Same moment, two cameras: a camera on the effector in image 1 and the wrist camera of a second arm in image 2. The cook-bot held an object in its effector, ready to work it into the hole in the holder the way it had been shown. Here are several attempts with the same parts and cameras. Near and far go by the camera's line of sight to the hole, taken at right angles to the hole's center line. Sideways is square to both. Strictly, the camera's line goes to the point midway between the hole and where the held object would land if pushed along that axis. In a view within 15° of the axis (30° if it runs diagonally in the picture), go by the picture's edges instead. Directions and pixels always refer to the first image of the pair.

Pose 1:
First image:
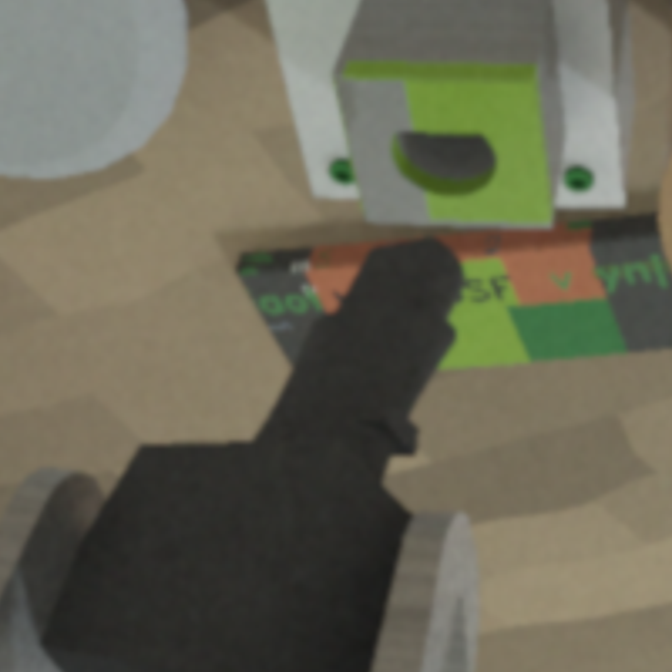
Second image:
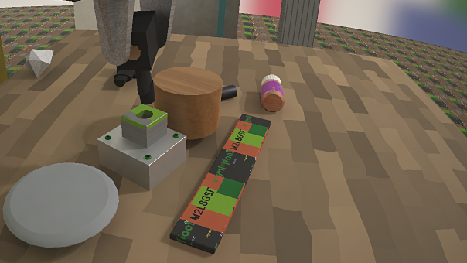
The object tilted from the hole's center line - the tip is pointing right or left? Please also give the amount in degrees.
Right, 11°
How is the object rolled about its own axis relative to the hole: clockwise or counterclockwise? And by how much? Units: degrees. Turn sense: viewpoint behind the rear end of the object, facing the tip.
Counterclockwise, 27°
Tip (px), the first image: (419, 260)
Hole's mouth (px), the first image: (443, 157)

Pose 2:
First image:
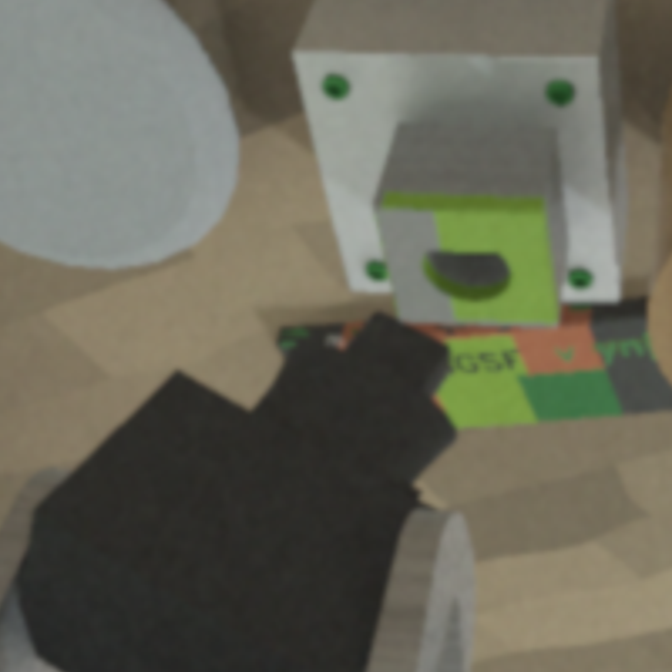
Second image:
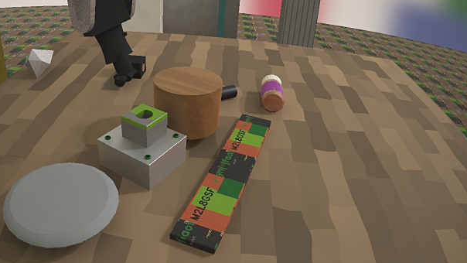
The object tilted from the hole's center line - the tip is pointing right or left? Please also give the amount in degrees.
Right, 14°
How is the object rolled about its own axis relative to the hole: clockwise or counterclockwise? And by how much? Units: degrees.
Clockwise, 22°
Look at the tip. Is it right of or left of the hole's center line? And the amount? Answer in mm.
Left, 5.0 mm
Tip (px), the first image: (407, 347)
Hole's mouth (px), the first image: (466, 271)

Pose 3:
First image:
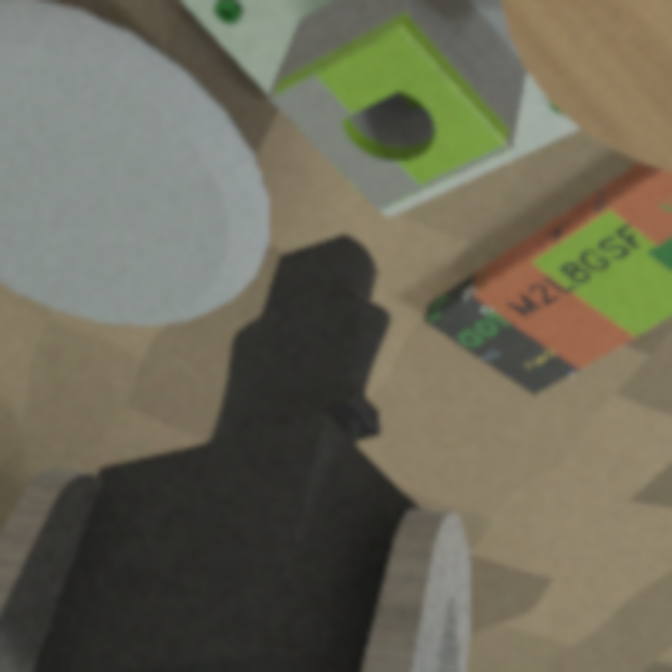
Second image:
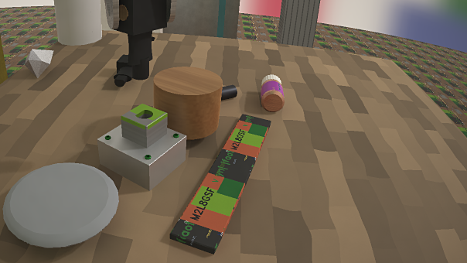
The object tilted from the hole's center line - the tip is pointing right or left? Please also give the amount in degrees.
Left, 1°
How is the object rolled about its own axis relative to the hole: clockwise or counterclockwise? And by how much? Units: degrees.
Clockwise, 7°
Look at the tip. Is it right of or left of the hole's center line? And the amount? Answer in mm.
Left, 2.1 mm
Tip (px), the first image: (328, 261)
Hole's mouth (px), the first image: (388, 125)

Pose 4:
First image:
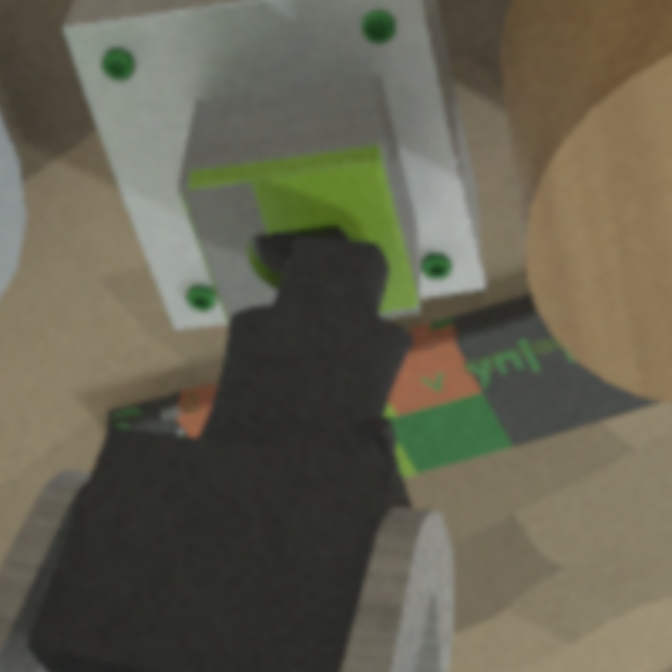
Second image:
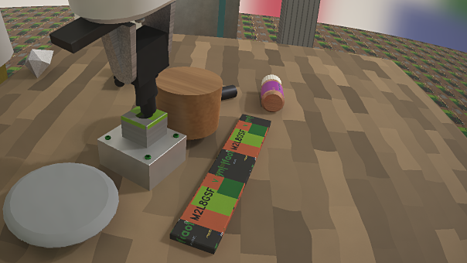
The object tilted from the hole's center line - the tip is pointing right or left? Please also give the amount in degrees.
Right, 11°
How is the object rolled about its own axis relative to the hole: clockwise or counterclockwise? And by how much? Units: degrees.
Clockwise, 3°
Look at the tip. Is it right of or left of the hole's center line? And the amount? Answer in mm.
Right, 4.5 mm
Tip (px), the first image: (341, 258)
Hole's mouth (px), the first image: (301, 255)

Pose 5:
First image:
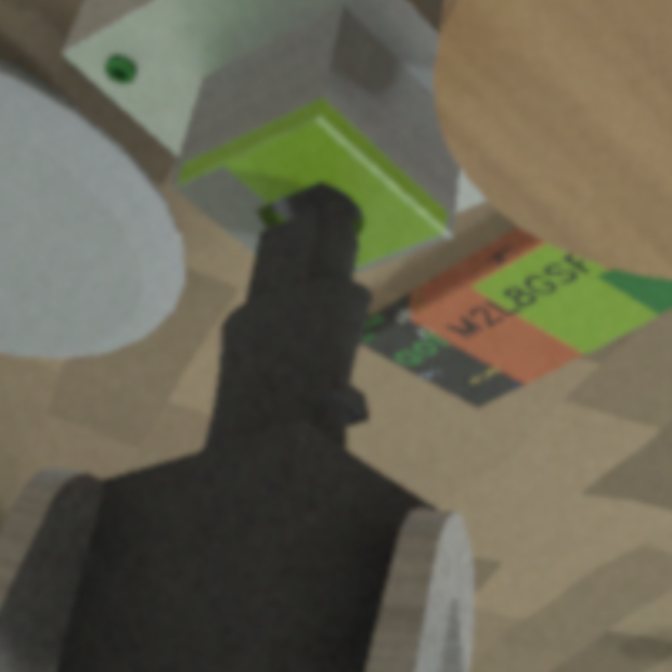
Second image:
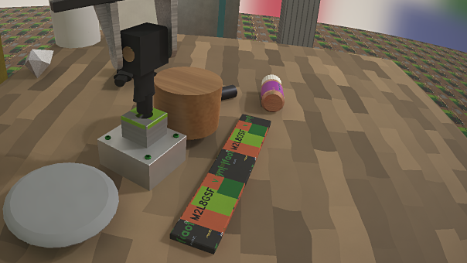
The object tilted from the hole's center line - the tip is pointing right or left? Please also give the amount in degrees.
0°
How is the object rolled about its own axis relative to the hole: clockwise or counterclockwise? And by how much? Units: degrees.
0°
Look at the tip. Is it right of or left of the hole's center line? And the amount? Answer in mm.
Right, 0.4 mm
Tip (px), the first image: (309, 233)
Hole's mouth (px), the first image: (310, 214)
